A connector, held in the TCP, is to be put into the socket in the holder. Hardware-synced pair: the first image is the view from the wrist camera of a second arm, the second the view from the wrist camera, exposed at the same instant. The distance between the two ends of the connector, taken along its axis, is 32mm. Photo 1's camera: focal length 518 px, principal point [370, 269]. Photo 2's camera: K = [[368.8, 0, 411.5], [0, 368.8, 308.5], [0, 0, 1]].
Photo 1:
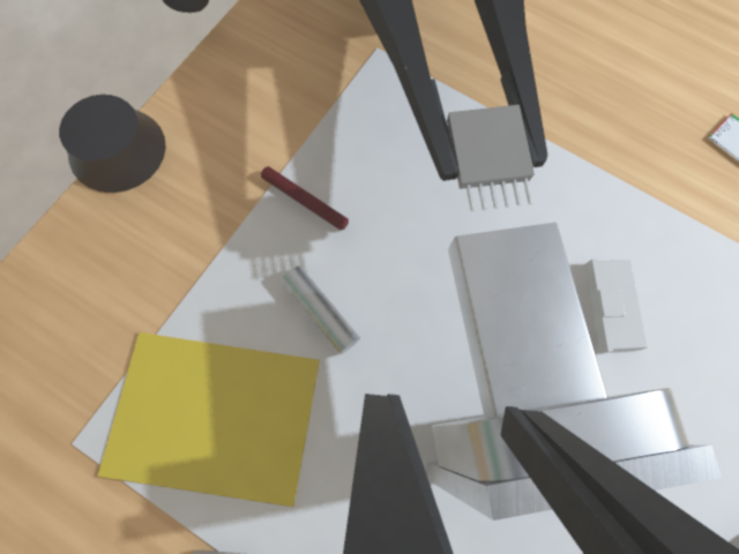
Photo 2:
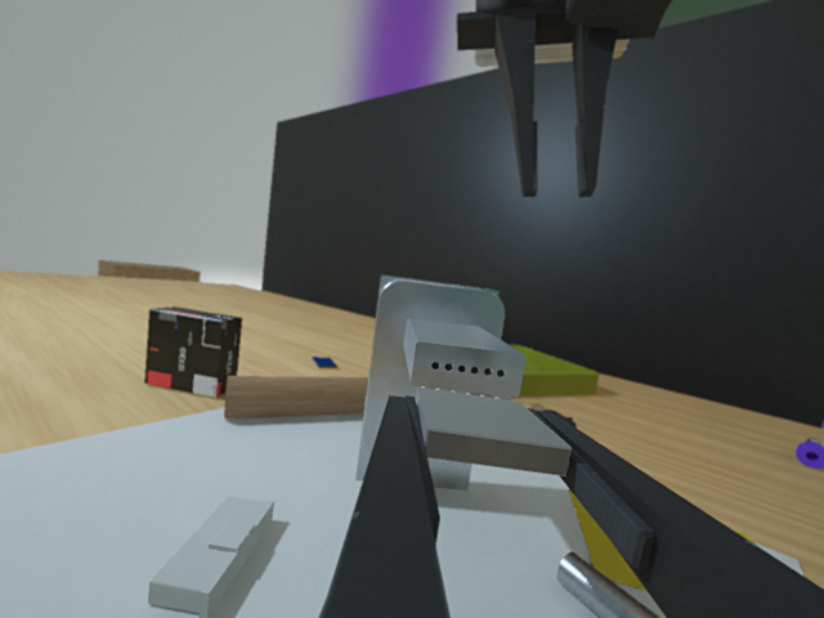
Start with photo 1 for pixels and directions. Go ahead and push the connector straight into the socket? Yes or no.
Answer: No. Swing the connector's back end 3 degrees left and 3 degrees to the far side, pivoting on its tip. Shift the connector 2.2 mm left and 4.6 mm to the near side. Then push it straight in.
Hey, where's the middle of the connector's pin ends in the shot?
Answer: [501, 207]
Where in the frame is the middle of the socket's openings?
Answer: [500, 236]
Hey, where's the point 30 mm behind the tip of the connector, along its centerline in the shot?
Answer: [483, 117]
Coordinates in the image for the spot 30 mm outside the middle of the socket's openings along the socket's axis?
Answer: [477, 144]
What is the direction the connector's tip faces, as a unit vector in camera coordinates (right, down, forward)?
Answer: [0.13, 0.96, -0.24]
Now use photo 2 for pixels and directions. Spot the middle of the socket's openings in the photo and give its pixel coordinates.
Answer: [468, 369]
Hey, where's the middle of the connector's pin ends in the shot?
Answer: [460, 394]
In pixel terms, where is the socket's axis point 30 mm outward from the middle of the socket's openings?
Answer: [504, 414]
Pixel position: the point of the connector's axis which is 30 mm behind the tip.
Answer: [494, 447]
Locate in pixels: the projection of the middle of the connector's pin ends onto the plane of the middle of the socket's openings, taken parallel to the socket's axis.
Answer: [452, 381]
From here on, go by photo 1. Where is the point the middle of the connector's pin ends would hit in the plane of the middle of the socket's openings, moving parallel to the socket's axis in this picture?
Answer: [509, 239]
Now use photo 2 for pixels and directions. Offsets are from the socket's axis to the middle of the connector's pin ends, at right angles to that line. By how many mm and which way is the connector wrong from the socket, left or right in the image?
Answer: 4.1 mm left
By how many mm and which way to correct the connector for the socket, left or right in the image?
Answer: 4.1 mm right
